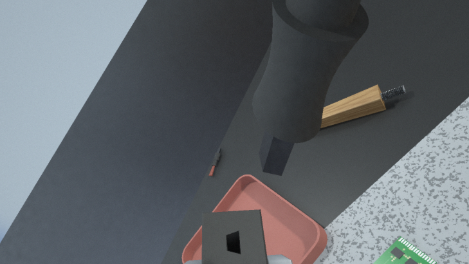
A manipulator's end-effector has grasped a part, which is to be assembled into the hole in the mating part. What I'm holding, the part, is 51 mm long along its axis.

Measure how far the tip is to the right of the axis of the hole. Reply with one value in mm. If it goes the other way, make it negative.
+6.6
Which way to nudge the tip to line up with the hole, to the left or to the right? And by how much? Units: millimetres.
left, 6.6 mm
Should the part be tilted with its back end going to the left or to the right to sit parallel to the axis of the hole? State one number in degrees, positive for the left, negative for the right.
+8.1
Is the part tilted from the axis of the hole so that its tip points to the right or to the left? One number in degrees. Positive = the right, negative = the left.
-8.1
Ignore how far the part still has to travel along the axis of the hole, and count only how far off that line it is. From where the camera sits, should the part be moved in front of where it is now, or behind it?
in front
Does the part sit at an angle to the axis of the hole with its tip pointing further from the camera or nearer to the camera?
further
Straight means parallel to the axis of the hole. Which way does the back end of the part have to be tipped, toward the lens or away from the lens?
Away from the lens
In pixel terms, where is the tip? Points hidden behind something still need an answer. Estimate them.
[269, 162]
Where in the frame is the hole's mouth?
[233, 242]
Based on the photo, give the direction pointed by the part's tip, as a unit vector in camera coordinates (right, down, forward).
[-0.03, 0.58, 0.81]
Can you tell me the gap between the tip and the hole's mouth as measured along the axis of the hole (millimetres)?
25.4 mm
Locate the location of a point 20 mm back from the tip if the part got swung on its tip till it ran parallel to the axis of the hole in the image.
[278, 38]
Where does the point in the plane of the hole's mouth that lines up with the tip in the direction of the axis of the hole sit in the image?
[263, 238]
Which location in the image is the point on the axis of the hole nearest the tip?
[226, 168]
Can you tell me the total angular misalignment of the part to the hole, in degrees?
8.7°
